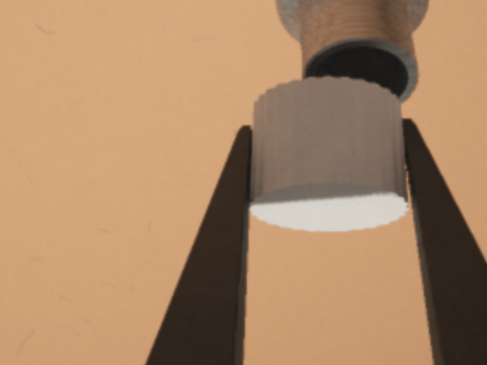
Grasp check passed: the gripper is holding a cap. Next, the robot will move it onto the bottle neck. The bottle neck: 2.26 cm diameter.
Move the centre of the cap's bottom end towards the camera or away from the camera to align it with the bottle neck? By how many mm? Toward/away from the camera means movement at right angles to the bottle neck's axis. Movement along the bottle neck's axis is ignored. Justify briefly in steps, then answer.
Leading end at [327, 109], bottle neck at [360, 80]
Gap along the axis ≈ 4.2 mm
Pushed straight on, it lands at [326, 92]
Its miss has a component of 9.0 px away from the camera
Scale that way ≈ 3.53 px/mm
Offset = 9.0 / 3.53 = 2.5 mm
Final answer: towards, 2.5 mm
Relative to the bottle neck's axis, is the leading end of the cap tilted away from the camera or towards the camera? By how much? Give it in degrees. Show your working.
Leading end at [327, 109]
10 mm back along its center line: [327, 161]
If it were straight, that would be at [329, 152]
The difference has a component of 10.0 px away from the camera
At about 3.48 px/mm, that's 10.0 / 3.48 = 2.9 mm
Its rear end leans asin(2.9 / 10) = 17° that way, so its leading end points towards the camera
Final answer: towards, 17°
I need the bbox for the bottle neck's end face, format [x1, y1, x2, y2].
[304, 40, 416, 117]
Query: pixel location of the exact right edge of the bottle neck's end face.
[416, 77]
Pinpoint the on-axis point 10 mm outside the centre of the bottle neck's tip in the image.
[364, 122]
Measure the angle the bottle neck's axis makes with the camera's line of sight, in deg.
48°
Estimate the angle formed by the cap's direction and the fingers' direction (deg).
18°
